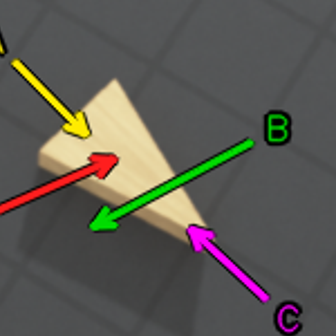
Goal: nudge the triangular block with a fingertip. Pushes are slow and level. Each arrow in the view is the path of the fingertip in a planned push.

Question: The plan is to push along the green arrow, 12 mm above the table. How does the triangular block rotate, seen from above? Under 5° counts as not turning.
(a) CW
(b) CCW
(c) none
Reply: a
